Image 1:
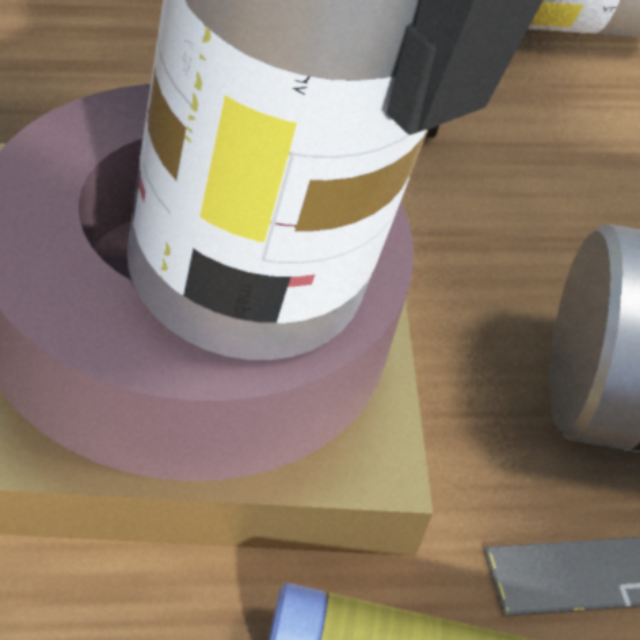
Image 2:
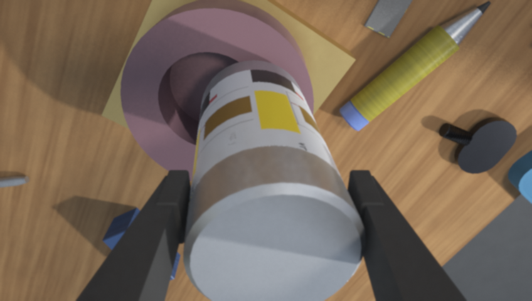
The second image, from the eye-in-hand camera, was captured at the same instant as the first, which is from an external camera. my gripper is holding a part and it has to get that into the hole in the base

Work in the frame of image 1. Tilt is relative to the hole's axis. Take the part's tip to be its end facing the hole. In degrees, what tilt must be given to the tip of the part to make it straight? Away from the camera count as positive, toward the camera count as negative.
-4.7°
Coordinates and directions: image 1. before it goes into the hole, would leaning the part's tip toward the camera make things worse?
no
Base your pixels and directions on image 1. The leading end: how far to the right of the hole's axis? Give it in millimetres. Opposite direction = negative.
12.2
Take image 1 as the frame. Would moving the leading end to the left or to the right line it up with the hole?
Left
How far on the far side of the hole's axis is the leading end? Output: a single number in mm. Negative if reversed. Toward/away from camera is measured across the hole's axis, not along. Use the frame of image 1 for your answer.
-17.8
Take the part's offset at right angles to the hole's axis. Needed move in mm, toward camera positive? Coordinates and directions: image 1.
-17.8 mm
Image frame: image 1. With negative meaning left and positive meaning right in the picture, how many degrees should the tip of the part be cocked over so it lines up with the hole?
3.1°
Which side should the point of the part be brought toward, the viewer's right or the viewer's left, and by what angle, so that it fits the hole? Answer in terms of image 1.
The viewer's right, 3.1°
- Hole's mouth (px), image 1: (197, 210)
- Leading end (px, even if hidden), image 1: (245, 266)
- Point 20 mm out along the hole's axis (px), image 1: (205, 143)
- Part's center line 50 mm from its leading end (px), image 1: (289, 99)
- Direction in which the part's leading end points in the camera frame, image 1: [-0.13, 0.57, 0.81]
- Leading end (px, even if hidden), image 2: (252, 108)
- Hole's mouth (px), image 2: (210, 103)
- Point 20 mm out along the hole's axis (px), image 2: (205, 121)
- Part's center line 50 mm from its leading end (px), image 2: (261, 163)
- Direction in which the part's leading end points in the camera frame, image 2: [-0.10, -0.52, 0.85]
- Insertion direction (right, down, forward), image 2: [0.00, -0.52, 0.86]
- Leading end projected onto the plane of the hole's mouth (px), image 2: (252, 106)
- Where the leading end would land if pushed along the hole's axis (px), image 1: (244, 275)
